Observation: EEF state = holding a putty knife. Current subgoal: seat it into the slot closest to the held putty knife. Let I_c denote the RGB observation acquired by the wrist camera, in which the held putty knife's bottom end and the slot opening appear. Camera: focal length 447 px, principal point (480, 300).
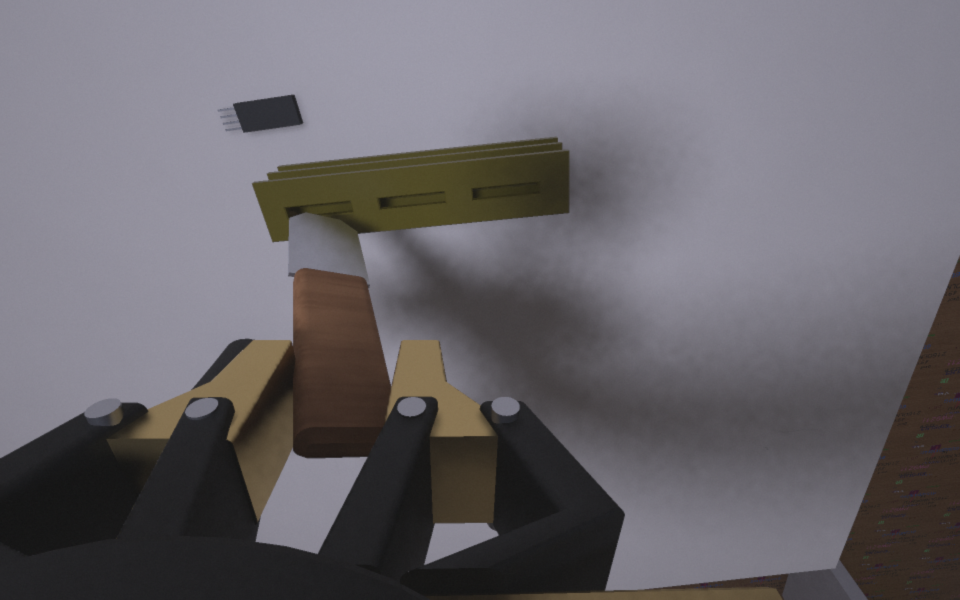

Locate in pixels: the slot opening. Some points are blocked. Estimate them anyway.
(319, 210)

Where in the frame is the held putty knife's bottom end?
(323, 216)

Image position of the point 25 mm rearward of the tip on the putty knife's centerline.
(327, 249)

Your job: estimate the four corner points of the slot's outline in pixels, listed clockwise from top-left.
(284, 208), (350, 201), (352, 212), (288, 218)

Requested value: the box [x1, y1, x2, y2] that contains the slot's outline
[284, 201, 352, 218]

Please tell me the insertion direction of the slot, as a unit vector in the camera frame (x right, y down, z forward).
[-0.02, -0.50, 0.87]

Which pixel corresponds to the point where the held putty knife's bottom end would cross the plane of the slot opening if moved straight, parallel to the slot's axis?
(333, 205)

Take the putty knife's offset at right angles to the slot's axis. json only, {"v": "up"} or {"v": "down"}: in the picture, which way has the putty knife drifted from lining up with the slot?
{"v": "up"}

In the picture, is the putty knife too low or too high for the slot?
It's too high in the picture.

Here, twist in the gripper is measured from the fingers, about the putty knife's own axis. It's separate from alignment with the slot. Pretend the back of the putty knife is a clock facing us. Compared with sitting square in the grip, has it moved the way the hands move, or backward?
It has moved the way the hands move, 21°.

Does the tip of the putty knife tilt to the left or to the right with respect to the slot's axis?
left

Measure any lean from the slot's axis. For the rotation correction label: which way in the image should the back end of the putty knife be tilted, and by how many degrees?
Left, 18°

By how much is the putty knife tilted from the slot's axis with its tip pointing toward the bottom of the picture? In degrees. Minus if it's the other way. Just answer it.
-6

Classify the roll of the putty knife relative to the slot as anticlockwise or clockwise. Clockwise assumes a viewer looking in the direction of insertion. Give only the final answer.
clockwise
